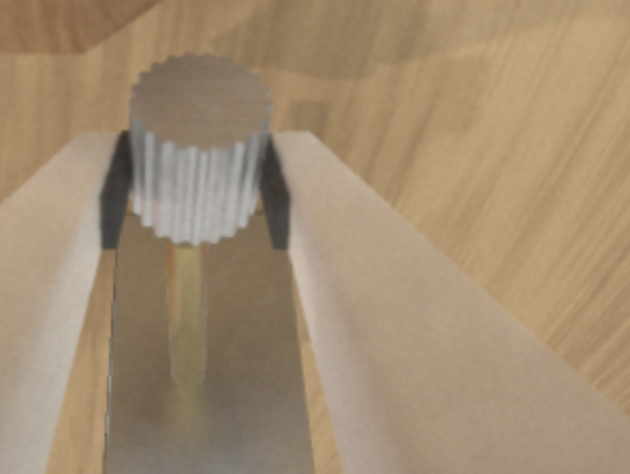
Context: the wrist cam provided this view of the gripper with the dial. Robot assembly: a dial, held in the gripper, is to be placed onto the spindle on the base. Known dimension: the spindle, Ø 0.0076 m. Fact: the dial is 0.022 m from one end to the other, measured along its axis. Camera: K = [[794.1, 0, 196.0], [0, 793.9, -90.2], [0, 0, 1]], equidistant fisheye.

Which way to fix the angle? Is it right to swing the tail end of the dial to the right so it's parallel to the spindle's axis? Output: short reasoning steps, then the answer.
Leading end at (193, 194)
20 mm back along its center line: (200, 108)
If it were straight, that would be at (193, 106)
The difference has a component of 7.3 px to the right
At about 6.88 px/mm, that's 7.3 / 6.88 = 1.1 mm
Its tail end leans asin(1.1 / 20) = 3° that way, so its leading end points to the left
Answer: No
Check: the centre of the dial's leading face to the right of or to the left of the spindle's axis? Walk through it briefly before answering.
Leading end at (193, 194), spindle at (185, 231)
Gap along the axis ≈ 10.4 mm
Pushed straight on, it lands at (193, 232)
Its miss has a component of 7.7 px to the right
Scale that way ≈ 5.85 px/mm
Offset = 7.7 / 5.85 = 1.3 mm
Answer: Right
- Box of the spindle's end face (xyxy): [164, 214, 207, 248]
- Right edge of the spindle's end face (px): (208, 231)
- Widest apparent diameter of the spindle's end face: 44 px
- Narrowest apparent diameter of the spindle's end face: 34 px
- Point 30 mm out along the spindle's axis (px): (184, 107)
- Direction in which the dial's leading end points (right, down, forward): [-0.05, 0.86, 0.51]
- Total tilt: 3°
